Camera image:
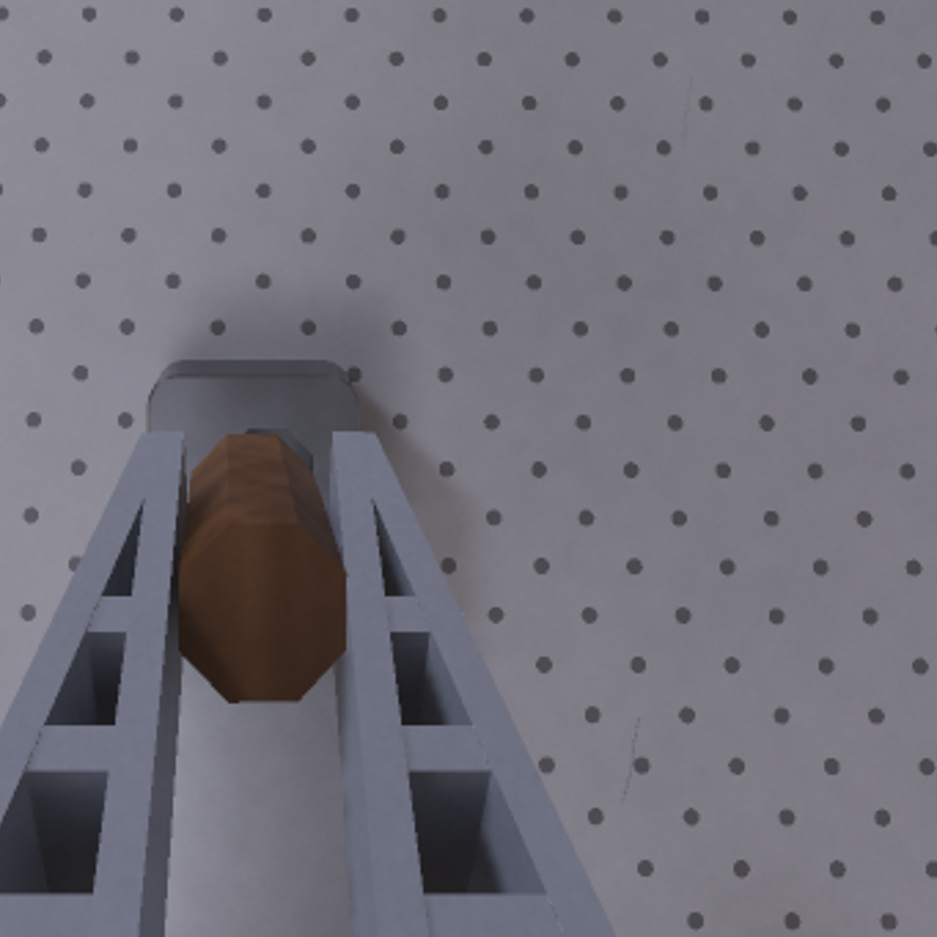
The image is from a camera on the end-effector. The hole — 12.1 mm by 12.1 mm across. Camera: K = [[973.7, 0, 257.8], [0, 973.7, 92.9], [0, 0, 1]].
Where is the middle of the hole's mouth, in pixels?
x=268, y=475
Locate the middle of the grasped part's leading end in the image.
x=251, y=497
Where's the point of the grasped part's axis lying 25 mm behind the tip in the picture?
x=262, y=601
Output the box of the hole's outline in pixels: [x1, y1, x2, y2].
[223, 428, 313, 522]
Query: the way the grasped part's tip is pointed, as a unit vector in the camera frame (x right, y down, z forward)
[-0.04, 0.11, 0.99]
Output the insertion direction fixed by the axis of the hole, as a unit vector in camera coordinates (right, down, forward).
[0.00, 0.11, 0.99]
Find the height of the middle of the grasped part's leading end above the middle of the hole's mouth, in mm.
36.3 mm
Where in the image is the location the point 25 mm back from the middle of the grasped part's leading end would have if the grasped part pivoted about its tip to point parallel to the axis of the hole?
x=249, y=603
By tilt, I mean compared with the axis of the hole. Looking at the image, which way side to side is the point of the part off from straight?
Left
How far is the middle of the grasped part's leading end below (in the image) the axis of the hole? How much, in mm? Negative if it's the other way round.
-7.7
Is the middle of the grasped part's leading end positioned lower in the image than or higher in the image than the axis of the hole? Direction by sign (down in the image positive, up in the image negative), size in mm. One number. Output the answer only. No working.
-7.7
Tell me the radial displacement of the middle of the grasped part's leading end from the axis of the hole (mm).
8.0 mm
